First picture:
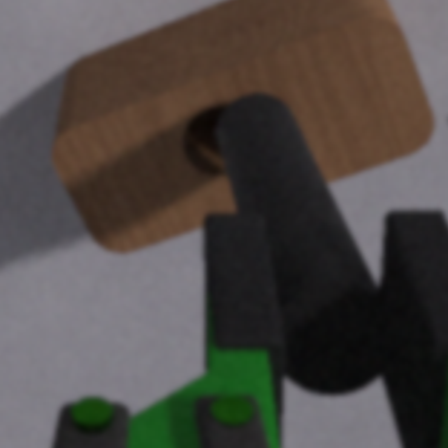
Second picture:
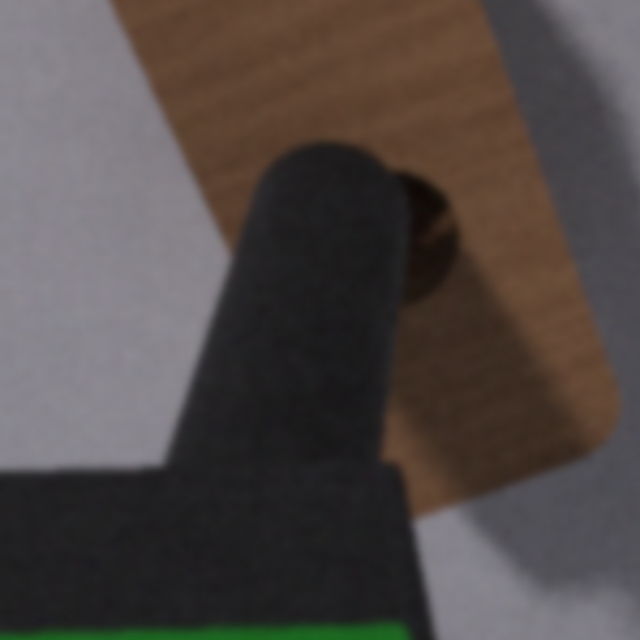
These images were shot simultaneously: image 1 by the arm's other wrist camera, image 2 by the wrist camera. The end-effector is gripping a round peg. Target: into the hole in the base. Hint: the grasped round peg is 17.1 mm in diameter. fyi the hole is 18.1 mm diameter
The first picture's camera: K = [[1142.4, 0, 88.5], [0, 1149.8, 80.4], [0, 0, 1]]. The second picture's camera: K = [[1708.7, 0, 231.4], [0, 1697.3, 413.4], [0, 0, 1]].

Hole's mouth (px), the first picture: [222, 141]
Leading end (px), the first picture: [256, 130]
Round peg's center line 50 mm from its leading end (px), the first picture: [289, 219]
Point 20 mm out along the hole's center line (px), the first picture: [227, 187]
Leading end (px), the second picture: [329, 216]
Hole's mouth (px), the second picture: [380, 242]
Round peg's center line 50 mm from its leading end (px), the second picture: [277, 450]
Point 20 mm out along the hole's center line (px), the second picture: [404, 325]
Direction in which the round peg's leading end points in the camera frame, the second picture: [0.13, -0.48, 0.86]
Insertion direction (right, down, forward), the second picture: [-0.05, -0.51, 0.86]
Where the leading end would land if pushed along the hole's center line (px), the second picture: [322, 188]
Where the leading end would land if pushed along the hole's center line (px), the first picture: [254, 114]

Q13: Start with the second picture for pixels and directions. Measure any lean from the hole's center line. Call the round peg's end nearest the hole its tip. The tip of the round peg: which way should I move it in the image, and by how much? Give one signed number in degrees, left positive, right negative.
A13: 9.5°

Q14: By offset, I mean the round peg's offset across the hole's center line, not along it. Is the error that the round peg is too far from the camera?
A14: No

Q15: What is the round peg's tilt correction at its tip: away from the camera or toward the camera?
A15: The tip needs 4.4° toward the camera.

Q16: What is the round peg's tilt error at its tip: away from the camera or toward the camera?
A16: The tip is off by 4.4° away from the camera.

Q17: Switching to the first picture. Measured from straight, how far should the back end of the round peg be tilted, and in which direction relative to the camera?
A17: 10.0°, away from the camera

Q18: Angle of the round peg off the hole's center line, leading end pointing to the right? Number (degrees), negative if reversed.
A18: -3.2

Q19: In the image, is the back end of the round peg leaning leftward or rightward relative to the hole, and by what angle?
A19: Rightward, 3.2°
